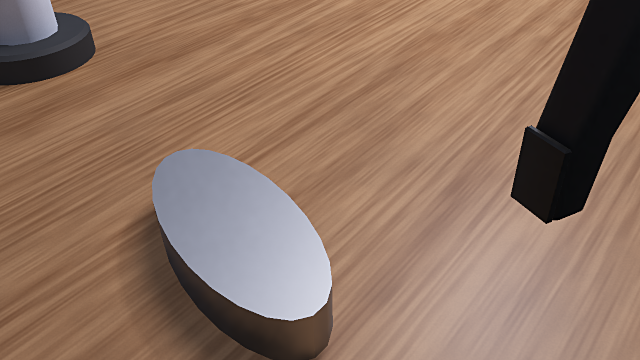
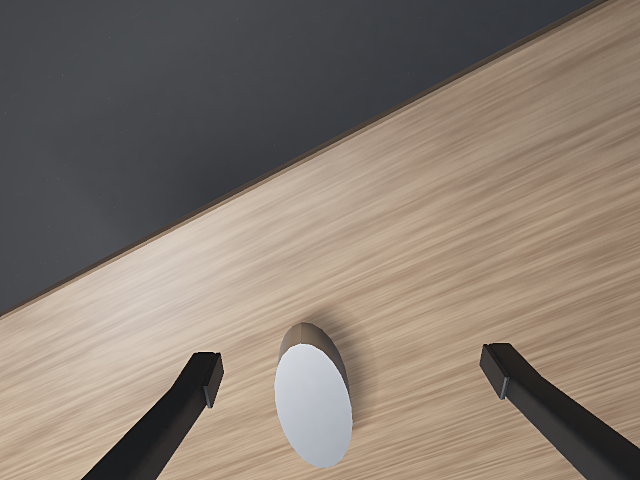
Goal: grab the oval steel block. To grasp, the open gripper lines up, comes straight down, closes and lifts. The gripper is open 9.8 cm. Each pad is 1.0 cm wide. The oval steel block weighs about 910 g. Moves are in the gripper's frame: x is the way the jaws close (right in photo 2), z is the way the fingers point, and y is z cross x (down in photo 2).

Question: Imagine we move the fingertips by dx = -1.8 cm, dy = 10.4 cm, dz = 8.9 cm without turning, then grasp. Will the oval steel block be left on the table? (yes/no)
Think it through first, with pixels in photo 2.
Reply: Open fingertips: [249, 386] and [382, 382]
Their height above the table: 1.1 cm
Way in: clear.
The fingers overlap it by 1.2 cm from their tips.
Width at the pads: 5.2 cm
Once gripped, the pads press on it about 5° from head-on.
Weight: about 910 g
Center of mass: [314, 398], 1.3 cm horizontally from the middle of where it's gripped
The pads can hold that.
Answer: no
